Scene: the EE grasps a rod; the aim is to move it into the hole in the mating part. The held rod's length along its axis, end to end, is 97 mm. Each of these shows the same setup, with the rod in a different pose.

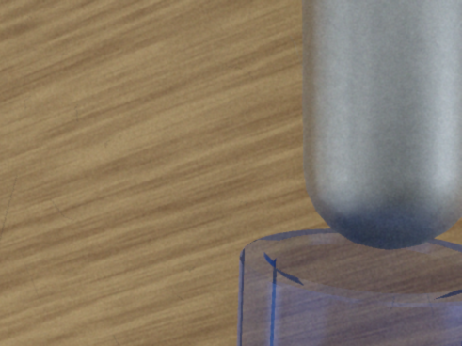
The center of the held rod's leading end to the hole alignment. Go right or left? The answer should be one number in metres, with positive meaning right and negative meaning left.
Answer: -0.0024
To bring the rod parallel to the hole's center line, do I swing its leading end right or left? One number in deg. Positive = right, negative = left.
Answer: -3
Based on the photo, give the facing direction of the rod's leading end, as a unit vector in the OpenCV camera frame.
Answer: [0.05, 0.98, 0.21]

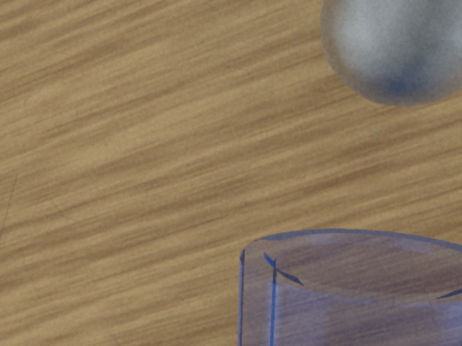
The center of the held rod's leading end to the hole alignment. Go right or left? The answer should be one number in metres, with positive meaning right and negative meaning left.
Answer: +0.0011
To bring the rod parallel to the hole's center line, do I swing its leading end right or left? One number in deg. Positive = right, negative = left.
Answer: +19
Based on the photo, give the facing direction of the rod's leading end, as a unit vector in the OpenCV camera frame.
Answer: [-0.25, 0.85, 0.47]

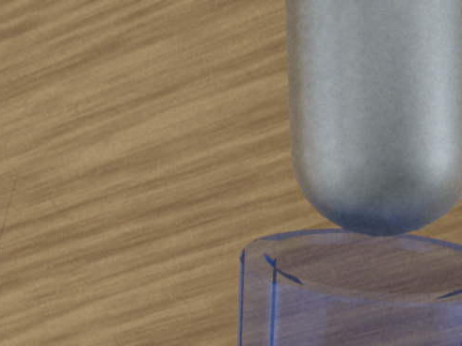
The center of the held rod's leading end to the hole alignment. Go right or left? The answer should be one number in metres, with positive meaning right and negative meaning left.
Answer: -0.0014
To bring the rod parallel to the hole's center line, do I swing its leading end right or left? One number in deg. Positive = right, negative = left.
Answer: -5
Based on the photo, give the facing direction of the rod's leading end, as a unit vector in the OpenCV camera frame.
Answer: [0.07, 0.98, 0.19]

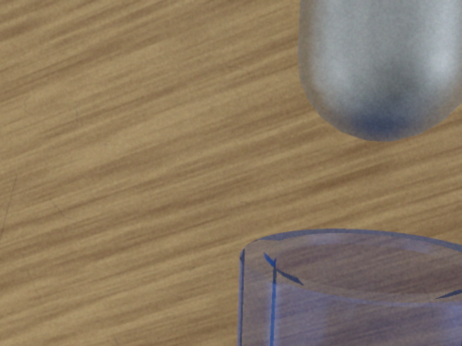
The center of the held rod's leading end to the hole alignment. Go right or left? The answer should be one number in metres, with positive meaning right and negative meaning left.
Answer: 0.0000
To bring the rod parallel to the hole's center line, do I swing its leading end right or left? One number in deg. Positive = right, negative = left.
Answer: 0
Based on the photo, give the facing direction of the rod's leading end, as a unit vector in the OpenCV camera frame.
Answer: [0.00, 0.97, 0.23]

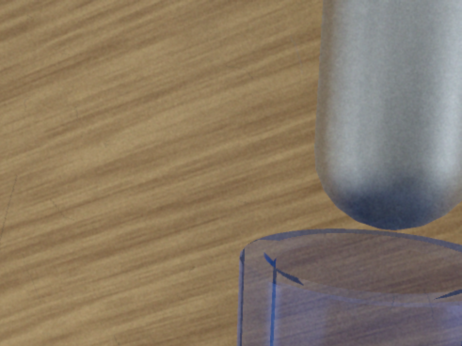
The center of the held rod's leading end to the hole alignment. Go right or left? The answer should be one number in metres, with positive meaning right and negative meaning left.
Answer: -0.0024
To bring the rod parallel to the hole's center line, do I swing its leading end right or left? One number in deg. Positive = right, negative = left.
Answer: 0
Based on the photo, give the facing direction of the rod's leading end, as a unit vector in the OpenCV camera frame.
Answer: [0.00, 0.97, 0.23]

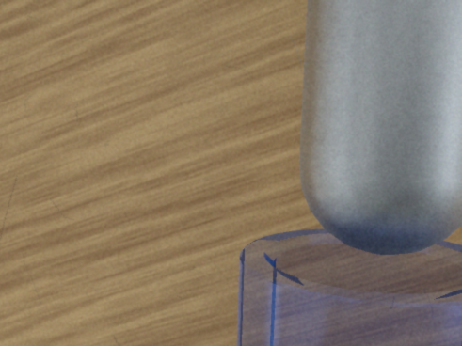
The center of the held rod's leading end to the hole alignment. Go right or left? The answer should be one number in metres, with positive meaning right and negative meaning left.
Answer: -0.0017
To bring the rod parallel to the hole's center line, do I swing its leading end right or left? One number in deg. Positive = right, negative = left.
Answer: 0
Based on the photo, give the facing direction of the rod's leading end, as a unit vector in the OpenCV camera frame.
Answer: [0.00, 0.97, 0.23]

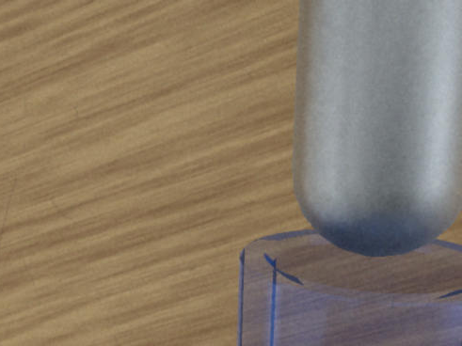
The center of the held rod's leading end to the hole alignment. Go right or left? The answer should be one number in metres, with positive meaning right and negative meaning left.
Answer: -0.0003
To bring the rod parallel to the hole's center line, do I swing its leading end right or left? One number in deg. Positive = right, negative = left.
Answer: 0
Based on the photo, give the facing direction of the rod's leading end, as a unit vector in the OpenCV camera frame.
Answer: [0.00, 0.97, 0.23]

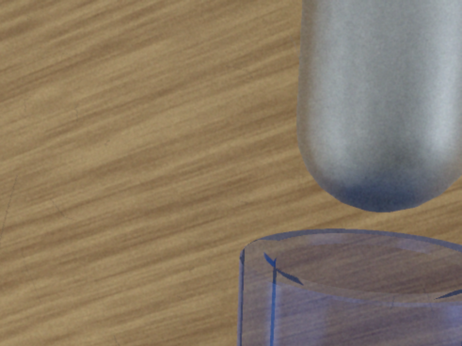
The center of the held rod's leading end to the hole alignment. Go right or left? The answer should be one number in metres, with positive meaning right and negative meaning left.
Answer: -0.0006
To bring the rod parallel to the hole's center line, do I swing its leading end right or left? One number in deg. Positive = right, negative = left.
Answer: 0
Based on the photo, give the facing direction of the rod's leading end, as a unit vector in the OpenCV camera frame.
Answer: [0.00, 0.97, 0.23]
